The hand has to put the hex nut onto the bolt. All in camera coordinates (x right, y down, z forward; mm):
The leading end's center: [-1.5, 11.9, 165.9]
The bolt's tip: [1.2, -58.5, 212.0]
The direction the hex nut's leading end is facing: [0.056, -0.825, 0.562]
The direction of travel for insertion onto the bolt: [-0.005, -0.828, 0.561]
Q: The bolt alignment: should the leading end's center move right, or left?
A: Right
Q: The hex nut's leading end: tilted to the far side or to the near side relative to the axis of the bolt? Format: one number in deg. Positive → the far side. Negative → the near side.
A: 0.1
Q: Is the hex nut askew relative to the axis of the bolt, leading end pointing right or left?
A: Right
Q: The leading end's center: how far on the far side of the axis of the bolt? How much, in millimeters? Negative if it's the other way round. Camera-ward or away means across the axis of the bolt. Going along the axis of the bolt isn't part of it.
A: 1.3
